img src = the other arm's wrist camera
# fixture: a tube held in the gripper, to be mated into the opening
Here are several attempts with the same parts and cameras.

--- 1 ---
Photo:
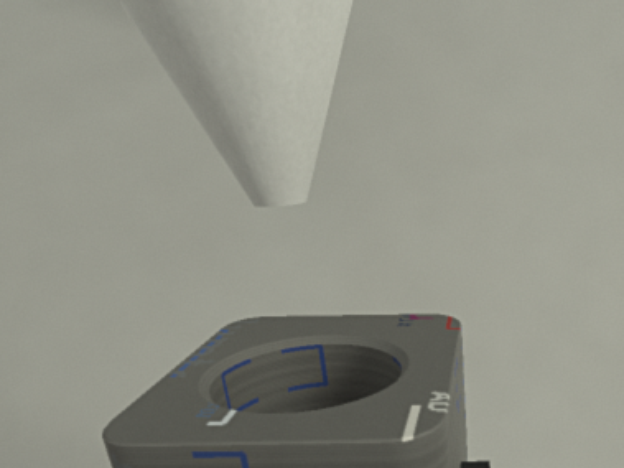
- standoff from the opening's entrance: 25.0 mm

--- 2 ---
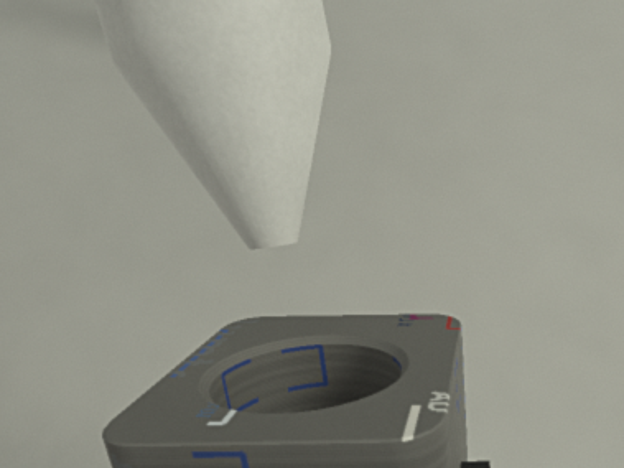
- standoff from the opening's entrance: 18.2 mm

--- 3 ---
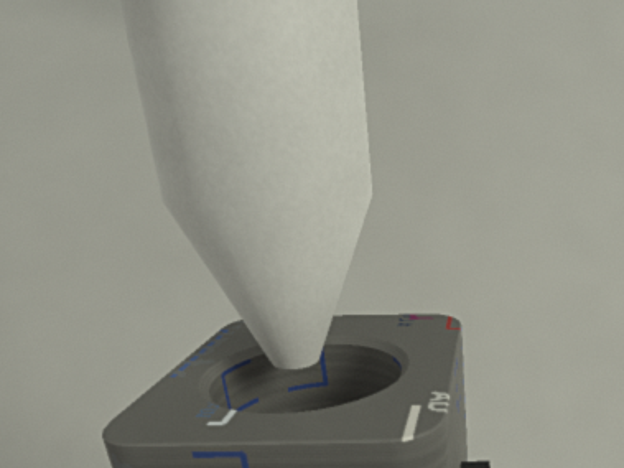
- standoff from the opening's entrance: 0.2 mm

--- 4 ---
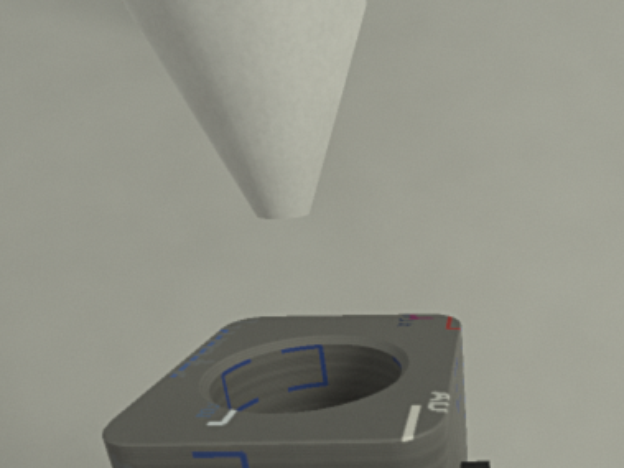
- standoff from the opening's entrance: 23.5 mm

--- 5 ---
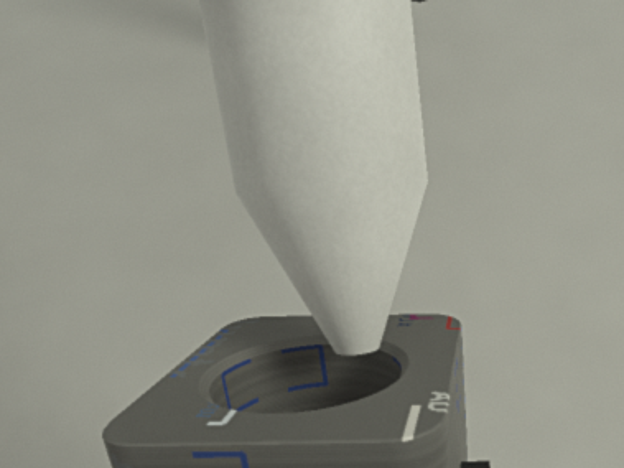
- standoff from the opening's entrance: 0.8 mm

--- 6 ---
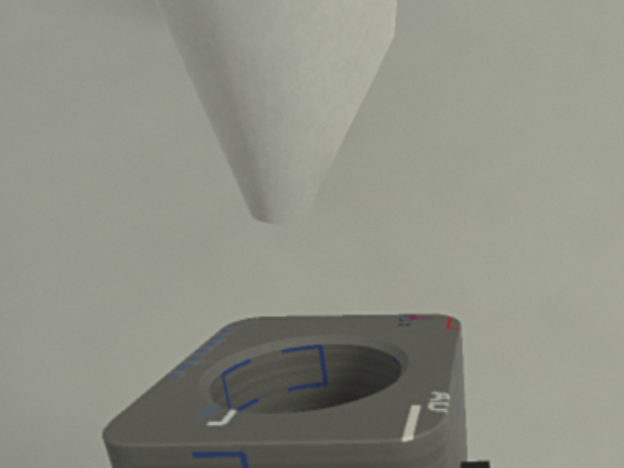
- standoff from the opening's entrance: 22.9 mm

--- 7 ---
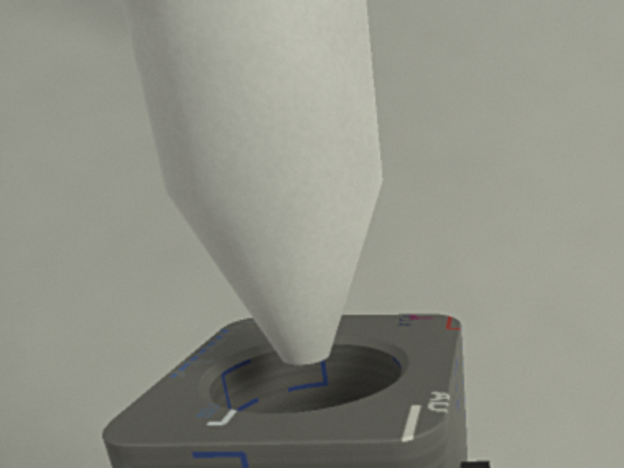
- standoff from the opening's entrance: 2.1 mm
